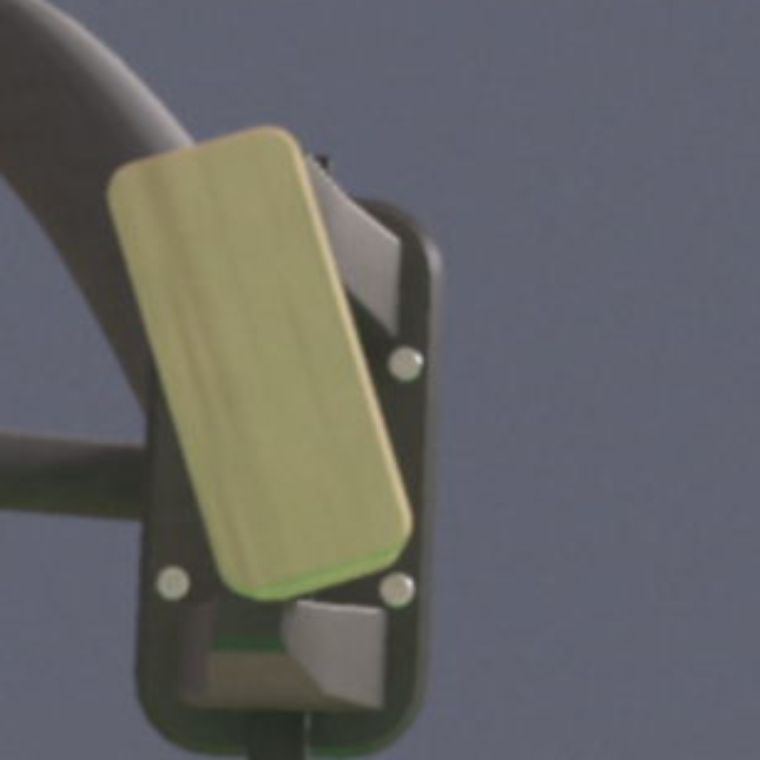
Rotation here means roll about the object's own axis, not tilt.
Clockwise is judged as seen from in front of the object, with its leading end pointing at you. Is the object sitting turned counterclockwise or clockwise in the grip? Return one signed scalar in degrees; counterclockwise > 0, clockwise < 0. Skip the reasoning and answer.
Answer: 18.9

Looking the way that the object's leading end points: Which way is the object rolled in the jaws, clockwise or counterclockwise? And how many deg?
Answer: clockwise, 18.9°

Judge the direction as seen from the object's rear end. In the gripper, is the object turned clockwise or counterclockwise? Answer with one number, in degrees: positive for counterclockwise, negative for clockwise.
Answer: -18.9

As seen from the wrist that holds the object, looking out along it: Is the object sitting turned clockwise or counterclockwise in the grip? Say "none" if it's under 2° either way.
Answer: clockwise
